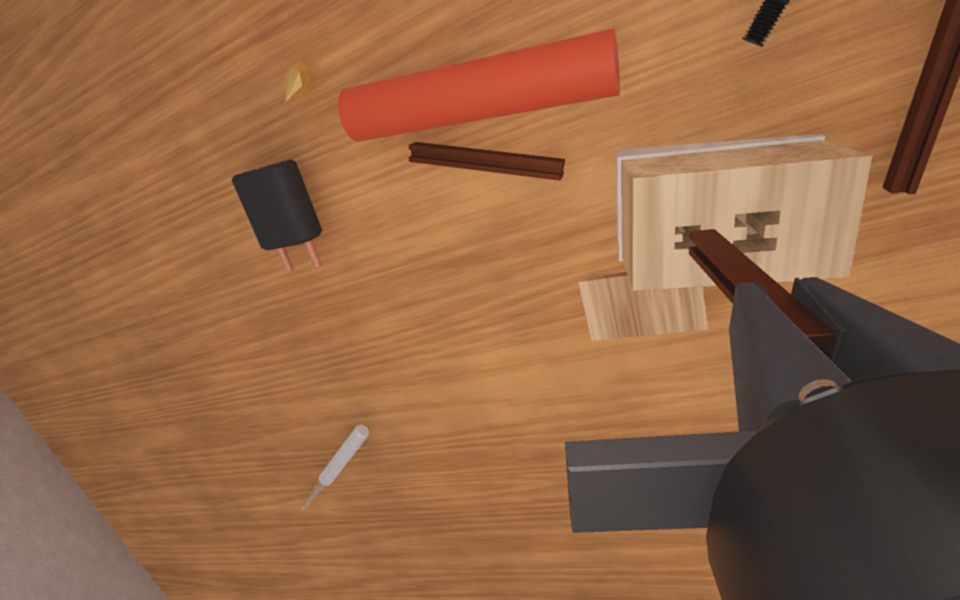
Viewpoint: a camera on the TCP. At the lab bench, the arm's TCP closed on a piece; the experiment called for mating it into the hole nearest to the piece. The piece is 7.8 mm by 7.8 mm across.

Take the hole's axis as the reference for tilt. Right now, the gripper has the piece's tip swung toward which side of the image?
Left

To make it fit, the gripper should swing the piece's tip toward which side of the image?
Right

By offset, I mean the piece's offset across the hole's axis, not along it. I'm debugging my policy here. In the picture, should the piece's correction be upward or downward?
Downward
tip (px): [701, 241]
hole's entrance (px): [687, 237]
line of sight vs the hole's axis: 23 degrees

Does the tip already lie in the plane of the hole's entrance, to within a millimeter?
no
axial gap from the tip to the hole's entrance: 7 mm
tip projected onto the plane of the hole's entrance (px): [696, 234]
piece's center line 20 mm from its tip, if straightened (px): [718, 263]
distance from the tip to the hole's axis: 3 mm
